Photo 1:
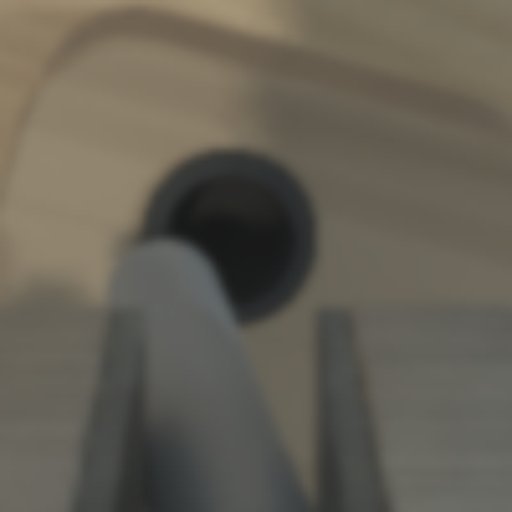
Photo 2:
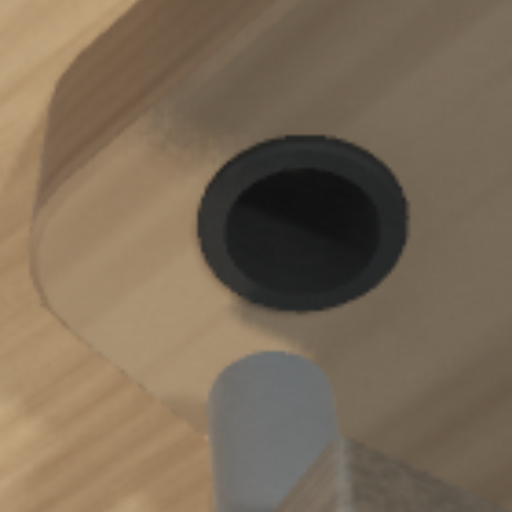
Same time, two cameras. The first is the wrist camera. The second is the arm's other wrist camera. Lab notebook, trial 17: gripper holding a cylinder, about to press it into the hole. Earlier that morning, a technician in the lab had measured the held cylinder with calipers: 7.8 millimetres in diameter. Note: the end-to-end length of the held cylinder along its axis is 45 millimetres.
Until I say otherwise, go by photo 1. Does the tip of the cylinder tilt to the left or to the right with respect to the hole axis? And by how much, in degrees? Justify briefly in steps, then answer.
Tip at x=161, y=296
30 mm back along its center line: x=216, y=472
If it were straight, that would be at x=138, y=476
The difference has a component of 76.8 px to the right
At about 19.18 px/mm, that's 76.8 / 19.18 = 4.0 mm
Its back end leans asin(4.0 / 30) = 8° that way, so its tip points to the left
Final answer: Left, 8°
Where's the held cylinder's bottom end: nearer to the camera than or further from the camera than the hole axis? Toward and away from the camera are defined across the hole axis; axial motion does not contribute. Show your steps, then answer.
Photo 1: tip at x=161, y=296, hole at x=229, y=240
Photo 2: tip at x=270, y=401, hole at x=302, y=233
Let g be the gap along the axis, d the offset away from photo 1's camera, and s the offset to the right in photo 1
s ≈ -4.7 mm
In photo 1 it looks 3.7 mm out along the axis: 0.27 g + 0.96 d + 0.06 s = 3.7
In photo 2 it looks 10.3 mm out along the axis: 0.59 g + 0.47 d - 0.66 s = 10.3
Solving: g = 11.5 mm, d = 0.9 mm
Final answer: Further
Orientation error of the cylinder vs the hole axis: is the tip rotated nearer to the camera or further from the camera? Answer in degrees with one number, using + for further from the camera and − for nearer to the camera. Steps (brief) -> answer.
If it were straight, the cylinder would be seen about 18° from end-on
It's seen about 18° from end-on
Its back end leans 18 - 18 = 0°
Final answer: 0
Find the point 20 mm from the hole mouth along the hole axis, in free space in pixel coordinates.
x=229, y=328
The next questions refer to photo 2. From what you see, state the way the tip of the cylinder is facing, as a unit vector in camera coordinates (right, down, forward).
[0.05, -0.59, 0.80]
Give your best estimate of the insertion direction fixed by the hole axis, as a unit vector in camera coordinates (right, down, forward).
[0.11, -0.68, 0.72]
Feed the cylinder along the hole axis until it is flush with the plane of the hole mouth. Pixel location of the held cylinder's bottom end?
x=271, y=287
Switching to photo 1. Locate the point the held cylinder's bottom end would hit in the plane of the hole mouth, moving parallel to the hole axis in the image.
x=167, y=247
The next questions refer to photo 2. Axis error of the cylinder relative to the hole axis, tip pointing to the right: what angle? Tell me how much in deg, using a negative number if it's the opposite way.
-4
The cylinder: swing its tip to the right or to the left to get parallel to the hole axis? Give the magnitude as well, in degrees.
Right, 4°
